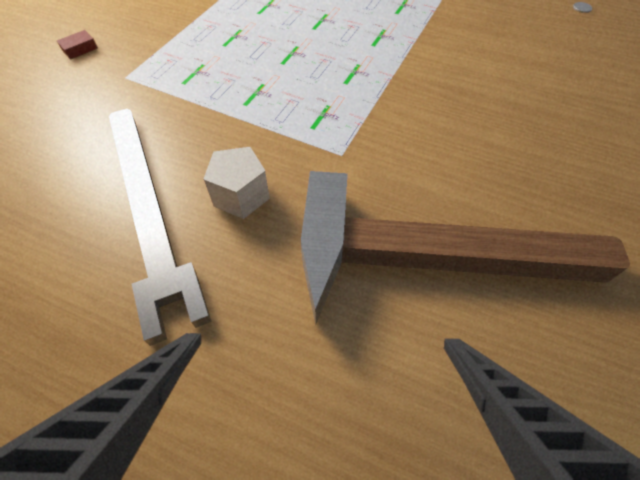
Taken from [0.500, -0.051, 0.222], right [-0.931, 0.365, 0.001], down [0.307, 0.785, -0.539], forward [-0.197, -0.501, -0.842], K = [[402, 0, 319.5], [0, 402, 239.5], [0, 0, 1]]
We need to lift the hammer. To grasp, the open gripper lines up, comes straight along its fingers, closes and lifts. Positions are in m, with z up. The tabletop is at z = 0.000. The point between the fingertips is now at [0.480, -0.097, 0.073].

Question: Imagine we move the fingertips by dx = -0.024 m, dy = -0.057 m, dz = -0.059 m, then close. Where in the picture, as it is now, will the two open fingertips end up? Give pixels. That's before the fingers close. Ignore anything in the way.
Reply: [245, 269] and [402, 272]

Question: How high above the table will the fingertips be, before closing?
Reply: 0.014 m

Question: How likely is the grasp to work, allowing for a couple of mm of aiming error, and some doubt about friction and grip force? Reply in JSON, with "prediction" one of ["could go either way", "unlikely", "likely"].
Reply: {"prediction": "could go either way"}
